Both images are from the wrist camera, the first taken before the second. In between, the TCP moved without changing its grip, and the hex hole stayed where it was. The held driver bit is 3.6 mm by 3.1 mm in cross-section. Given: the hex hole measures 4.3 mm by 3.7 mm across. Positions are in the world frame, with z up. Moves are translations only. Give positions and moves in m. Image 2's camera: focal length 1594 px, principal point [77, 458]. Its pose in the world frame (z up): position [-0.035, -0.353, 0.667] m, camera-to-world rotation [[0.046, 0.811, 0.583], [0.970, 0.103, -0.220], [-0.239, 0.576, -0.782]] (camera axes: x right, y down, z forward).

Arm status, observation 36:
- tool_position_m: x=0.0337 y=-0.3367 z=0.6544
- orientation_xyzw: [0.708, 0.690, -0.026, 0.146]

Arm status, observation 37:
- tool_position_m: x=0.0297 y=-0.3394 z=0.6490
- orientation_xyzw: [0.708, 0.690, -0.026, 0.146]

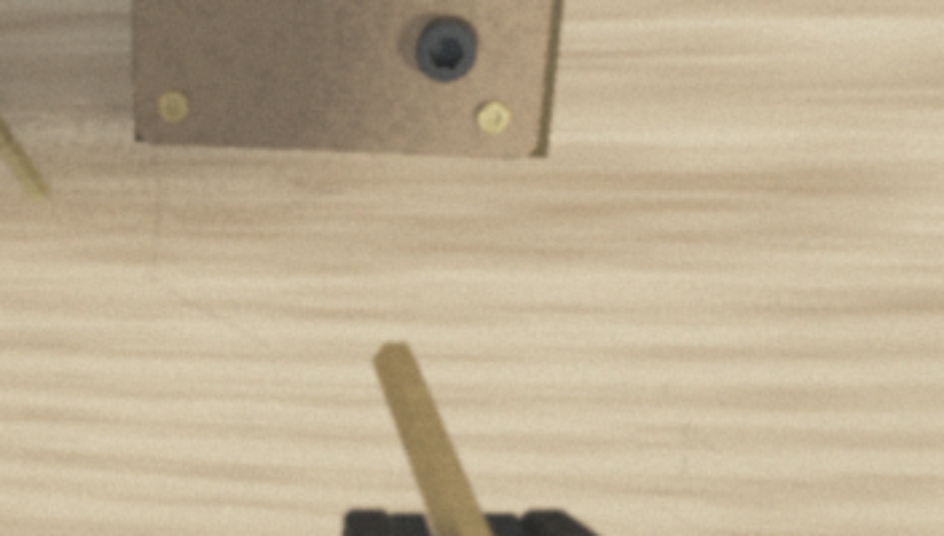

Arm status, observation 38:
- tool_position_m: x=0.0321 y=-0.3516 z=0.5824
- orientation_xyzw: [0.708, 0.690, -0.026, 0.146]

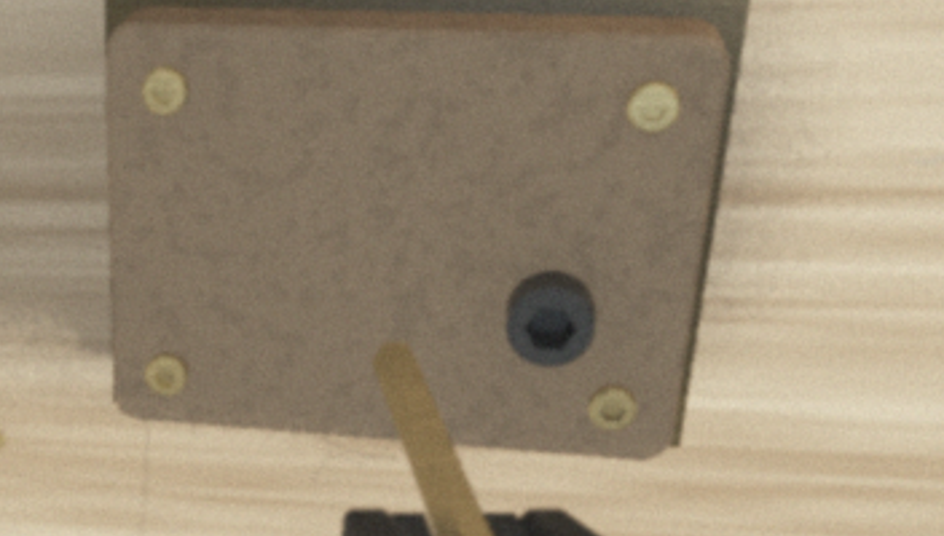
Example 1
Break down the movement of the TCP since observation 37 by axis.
x=0.0024 y=-0.0122 z=-0.0666
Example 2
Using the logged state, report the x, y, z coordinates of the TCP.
x=0.0321 y=-0.3516 z=0.5824
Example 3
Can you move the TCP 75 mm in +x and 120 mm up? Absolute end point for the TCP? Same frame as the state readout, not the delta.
x=0.1071 y=-0.3516 z=0.7024
